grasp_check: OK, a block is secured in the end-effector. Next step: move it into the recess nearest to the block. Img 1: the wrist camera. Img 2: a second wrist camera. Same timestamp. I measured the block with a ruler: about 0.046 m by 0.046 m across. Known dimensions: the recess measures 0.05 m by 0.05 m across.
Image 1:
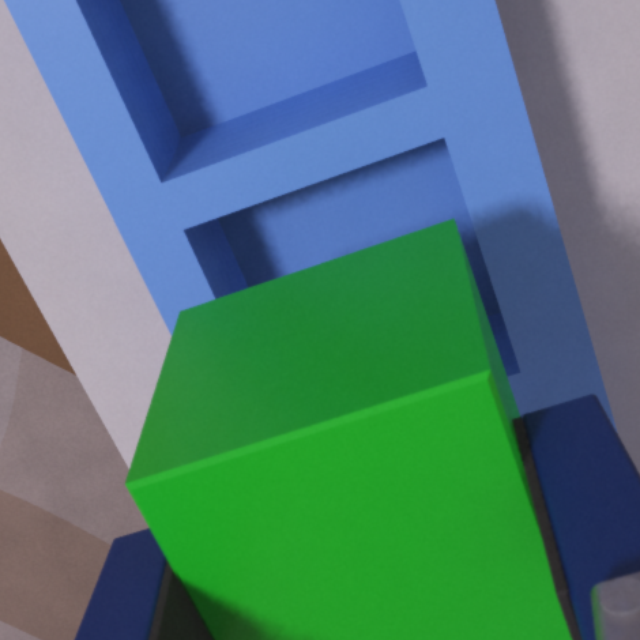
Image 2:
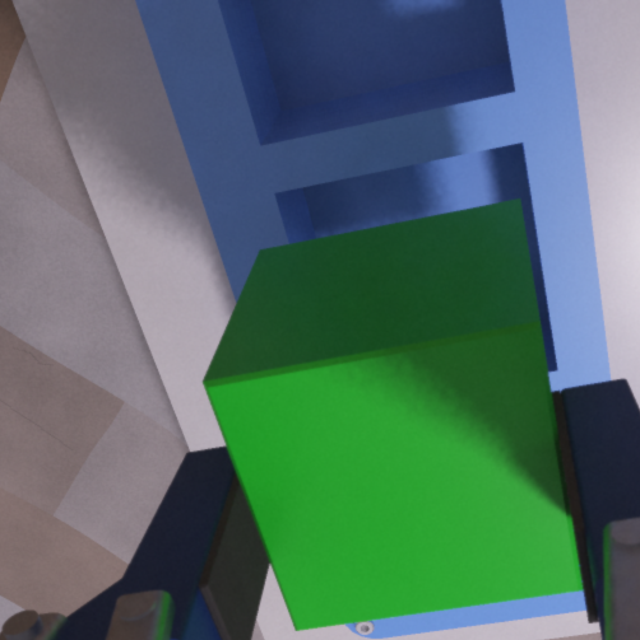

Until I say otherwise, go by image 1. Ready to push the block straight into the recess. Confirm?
Yes. It's lined up and straight, so push it straight in.
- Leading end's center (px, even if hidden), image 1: (363, 384)
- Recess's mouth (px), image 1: (358, 303)
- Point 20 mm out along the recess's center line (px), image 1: (359, 353)
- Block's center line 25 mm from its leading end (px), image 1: (364, 467)
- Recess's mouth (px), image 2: (422, 286)
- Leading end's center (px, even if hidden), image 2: (415, 341)
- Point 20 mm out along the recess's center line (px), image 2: (419, 326)
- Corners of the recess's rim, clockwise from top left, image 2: (274, 193), (523, 142), (558, 370), (337, 408)
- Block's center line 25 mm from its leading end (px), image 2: (411, 408)
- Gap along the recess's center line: 29.2 mm
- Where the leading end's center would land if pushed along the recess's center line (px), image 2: (421, 281)
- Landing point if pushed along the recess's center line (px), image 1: (360, 308)
